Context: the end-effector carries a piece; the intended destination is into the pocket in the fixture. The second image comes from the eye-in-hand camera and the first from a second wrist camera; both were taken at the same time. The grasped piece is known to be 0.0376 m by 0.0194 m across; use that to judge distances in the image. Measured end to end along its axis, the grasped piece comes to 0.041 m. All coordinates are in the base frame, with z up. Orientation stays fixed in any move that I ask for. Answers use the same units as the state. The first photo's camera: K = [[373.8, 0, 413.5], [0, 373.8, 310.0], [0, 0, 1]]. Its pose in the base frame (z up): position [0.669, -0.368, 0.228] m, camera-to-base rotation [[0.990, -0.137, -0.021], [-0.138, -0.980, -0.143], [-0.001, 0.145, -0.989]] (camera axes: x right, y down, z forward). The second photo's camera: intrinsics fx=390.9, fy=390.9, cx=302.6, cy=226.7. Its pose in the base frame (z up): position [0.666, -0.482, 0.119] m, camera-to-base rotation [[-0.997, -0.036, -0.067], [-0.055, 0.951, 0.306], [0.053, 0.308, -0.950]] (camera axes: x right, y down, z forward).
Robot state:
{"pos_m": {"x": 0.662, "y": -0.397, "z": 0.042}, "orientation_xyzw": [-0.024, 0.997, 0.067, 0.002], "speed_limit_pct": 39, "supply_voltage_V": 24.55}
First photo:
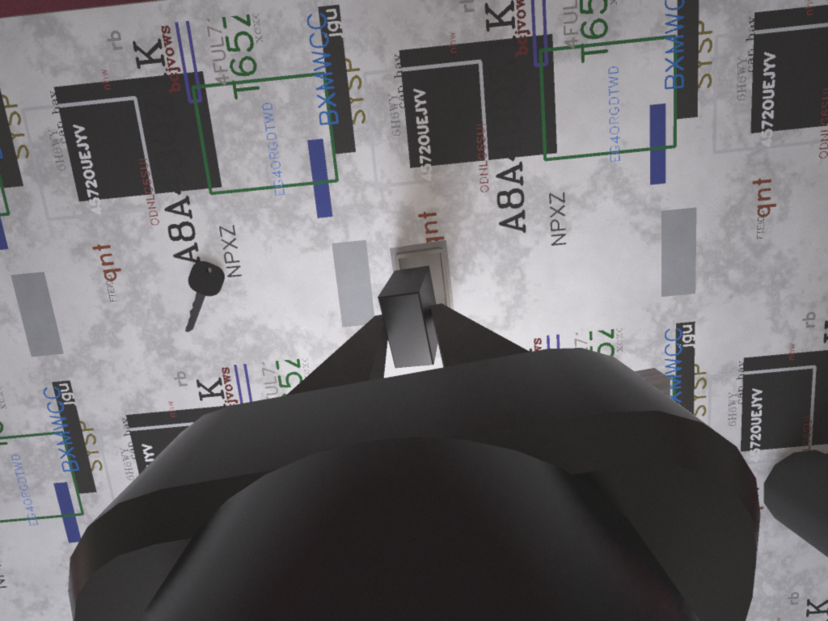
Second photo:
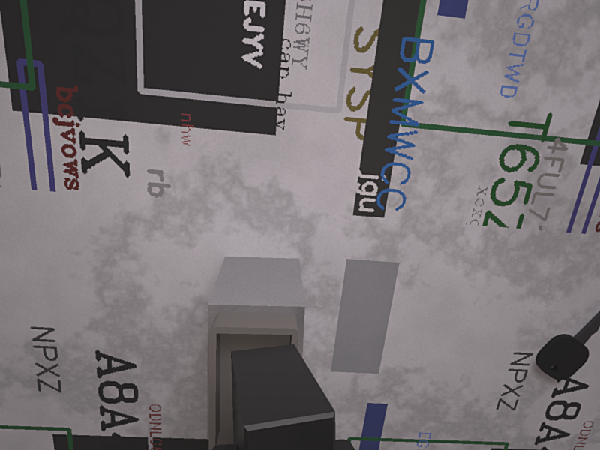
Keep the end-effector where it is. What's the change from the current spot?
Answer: {"x": 0.000, "y": 0.000, "z": 0.000}
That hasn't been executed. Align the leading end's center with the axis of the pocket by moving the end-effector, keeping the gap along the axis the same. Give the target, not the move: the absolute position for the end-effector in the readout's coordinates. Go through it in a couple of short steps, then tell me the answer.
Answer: Now at {"x": 0.662, "y": -0.397, "z": 0.042}
Move by {"x": 0.004, "y": 0.002, "z": 0.000}
x: 0.662 + 0.004 = 0.666
y: -0.397 + 0.002 = -0.395
z: 0.042 + 0.000 = 0.042
Answer: {"x": 0.666, "y": -0.395, "z": 0.042}
